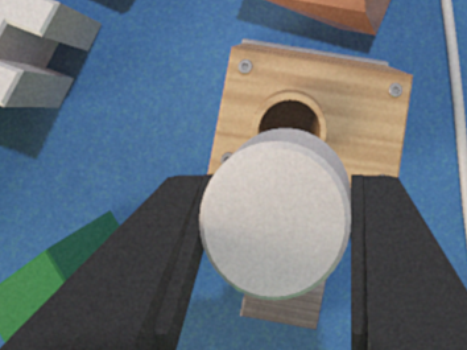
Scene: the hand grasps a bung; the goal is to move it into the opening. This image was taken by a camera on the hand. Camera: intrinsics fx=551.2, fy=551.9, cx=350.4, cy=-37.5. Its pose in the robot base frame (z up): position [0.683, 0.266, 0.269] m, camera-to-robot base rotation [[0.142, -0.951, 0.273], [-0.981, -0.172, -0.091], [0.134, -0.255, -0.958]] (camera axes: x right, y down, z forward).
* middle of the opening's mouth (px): (289, 131)
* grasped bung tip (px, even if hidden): (298, 165)
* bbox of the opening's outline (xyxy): [257, 99, 320, 164]
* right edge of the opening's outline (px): (320, 130)
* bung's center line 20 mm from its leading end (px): (288, 188)
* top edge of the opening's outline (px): (289, 99)
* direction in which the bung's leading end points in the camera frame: [0.01, 0.12, 0.99]

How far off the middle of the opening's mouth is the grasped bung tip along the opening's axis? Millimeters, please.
Can't tell exactly when looking along the axis: about 30 to 48 mm. A side view would settle it.
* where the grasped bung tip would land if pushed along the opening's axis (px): (296, 136)
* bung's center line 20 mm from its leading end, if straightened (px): (299, 188)

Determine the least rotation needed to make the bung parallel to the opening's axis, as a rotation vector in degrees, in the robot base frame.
[7, 1, 1]

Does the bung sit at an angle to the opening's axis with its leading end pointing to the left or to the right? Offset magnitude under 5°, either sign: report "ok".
right

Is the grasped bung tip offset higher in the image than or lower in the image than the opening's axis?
lower

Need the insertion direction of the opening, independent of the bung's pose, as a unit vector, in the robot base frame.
[0.14, 0.00, -0.99]

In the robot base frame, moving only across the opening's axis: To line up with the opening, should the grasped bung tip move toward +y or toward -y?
+y

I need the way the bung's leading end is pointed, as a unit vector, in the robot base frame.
[0.16, -0.12, -0.98]

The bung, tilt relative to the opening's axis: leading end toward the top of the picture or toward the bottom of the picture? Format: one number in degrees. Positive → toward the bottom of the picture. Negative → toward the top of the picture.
0

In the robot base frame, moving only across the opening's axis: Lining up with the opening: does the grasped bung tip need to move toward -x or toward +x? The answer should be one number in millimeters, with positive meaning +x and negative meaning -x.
1.2

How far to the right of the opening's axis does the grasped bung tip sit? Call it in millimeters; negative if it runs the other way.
2.0

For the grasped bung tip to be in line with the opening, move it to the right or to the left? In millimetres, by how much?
2.0 mm left
